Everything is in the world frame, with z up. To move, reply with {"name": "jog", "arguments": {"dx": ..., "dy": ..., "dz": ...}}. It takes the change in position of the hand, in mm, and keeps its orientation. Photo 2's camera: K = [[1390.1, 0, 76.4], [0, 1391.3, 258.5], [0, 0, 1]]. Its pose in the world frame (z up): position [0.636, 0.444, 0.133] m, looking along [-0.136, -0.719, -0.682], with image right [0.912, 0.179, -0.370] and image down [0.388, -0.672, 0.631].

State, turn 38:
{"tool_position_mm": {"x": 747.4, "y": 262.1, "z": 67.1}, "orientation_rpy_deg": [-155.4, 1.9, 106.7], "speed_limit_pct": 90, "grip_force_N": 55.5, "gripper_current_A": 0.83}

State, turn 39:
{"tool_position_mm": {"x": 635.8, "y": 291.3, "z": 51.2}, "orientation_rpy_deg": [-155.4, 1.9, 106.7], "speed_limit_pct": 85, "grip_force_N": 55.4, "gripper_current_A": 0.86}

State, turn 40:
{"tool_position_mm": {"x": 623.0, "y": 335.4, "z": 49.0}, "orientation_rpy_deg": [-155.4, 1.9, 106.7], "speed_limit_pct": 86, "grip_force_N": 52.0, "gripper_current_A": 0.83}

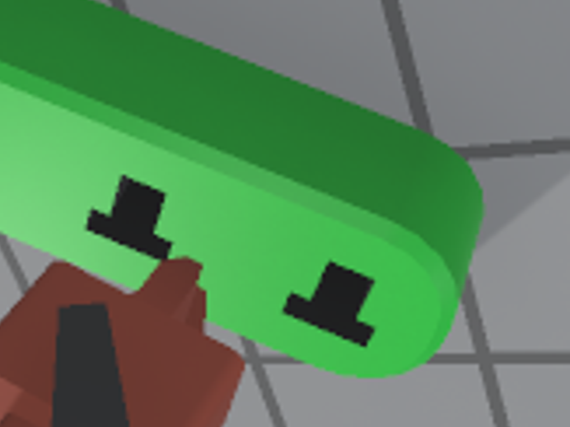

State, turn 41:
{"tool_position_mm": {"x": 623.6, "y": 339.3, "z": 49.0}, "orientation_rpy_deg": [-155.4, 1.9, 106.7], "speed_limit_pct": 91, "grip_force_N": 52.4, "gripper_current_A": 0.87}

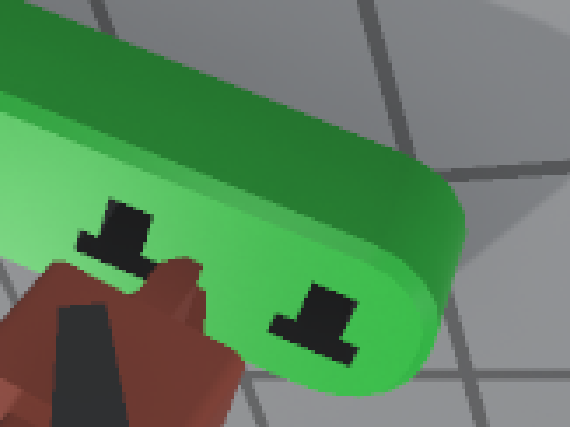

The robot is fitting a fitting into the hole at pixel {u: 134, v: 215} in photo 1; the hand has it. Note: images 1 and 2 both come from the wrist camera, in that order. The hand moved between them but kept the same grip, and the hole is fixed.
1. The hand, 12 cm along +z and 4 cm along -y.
{"name": "jog", "arguments": {"dx": 0.0, "dy": -40.0, "dz": 120.0}}
